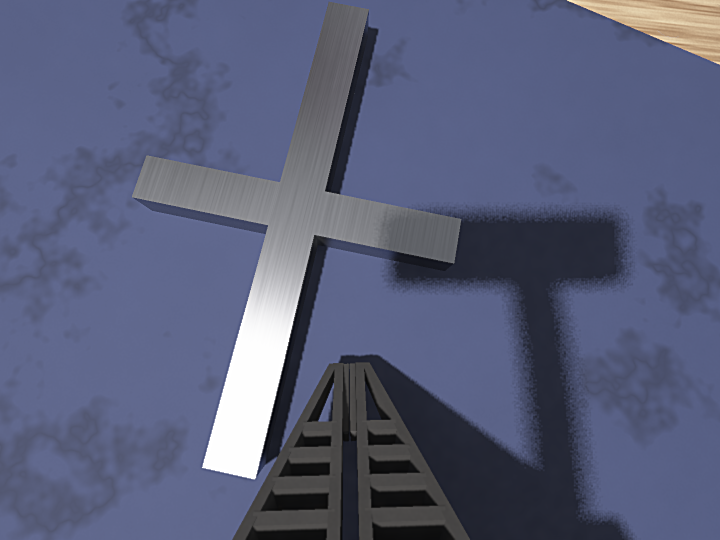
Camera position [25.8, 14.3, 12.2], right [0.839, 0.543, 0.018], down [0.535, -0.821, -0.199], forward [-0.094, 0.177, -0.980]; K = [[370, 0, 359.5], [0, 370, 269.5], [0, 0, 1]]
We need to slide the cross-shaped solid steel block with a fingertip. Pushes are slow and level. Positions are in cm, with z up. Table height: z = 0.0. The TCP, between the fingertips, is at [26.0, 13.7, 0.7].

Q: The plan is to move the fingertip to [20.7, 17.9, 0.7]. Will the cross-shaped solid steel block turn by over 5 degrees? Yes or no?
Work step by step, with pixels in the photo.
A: The push goes from [349, 367] to [283, 169].
In the photo, it goes mostly up.
The center of mass is at [299, 214].
The push's line passes through the center of mass.
Pushing up, through the center of mass, slides it with almost no turn.
Answer: No

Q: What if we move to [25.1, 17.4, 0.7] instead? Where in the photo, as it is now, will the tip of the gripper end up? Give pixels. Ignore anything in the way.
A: [388, 250]

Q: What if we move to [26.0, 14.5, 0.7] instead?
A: [363, 344]
